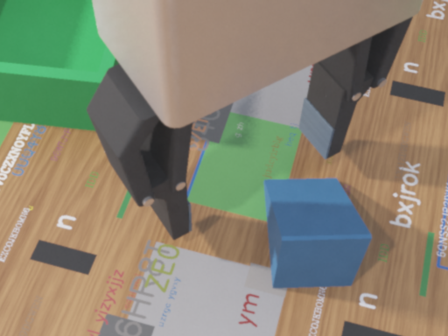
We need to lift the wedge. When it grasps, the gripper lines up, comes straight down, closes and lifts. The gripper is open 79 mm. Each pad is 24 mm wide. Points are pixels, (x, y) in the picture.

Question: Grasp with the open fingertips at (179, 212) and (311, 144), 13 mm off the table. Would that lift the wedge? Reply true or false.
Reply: false
